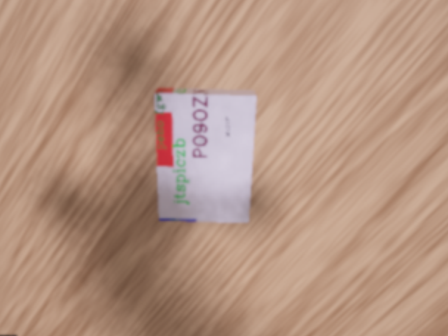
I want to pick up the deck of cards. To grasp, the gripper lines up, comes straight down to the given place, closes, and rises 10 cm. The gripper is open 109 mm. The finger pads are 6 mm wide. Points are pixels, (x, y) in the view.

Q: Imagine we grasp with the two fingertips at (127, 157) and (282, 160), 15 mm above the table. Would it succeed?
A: Yes.
